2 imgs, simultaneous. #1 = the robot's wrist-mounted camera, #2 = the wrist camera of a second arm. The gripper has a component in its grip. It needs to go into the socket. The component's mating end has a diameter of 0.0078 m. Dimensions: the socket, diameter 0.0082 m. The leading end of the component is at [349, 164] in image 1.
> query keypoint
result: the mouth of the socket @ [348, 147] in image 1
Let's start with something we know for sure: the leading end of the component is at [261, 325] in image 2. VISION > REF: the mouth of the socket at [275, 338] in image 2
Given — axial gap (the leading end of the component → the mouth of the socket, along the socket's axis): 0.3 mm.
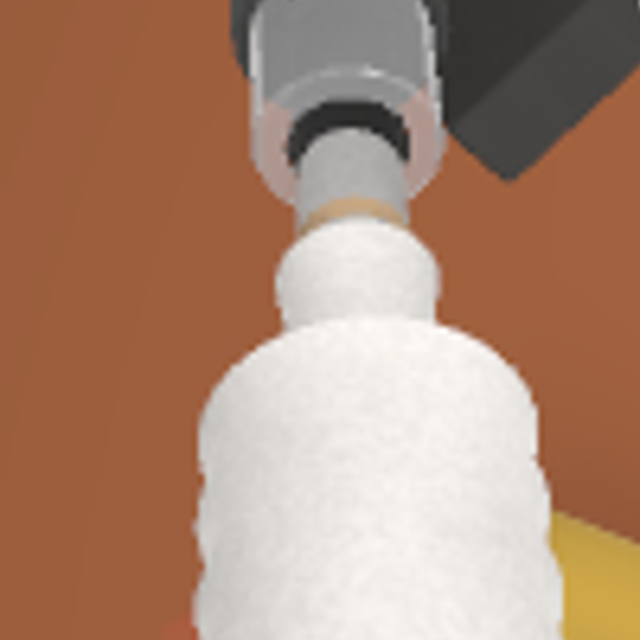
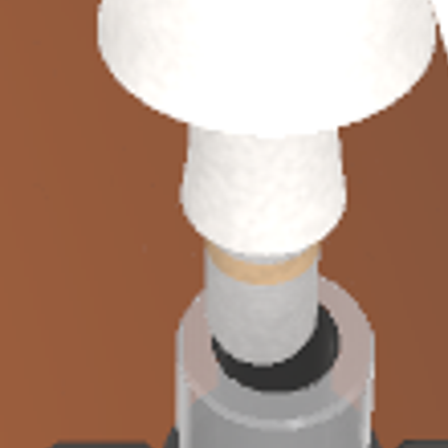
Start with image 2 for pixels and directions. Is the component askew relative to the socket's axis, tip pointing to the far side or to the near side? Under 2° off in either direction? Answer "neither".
neither
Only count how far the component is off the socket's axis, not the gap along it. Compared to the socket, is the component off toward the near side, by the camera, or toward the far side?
Toward the far side, 0.8 mm.
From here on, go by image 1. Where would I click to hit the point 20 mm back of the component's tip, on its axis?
[362, 363]
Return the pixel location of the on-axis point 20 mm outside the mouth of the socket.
[362, 344]
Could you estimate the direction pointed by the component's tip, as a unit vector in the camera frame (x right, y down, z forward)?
[-0.03, -0.51, 0.86]
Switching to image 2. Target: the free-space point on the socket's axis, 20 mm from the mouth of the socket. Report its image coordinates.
[280, 117]
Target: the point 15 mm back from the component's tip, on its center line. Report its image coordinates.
[263, 163]
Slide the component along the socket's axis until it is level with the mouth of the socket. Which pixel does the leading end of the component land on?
[261, 328]
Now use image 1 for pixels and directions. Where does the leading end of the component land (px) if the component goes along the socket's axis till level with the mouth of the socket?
[349, 161]
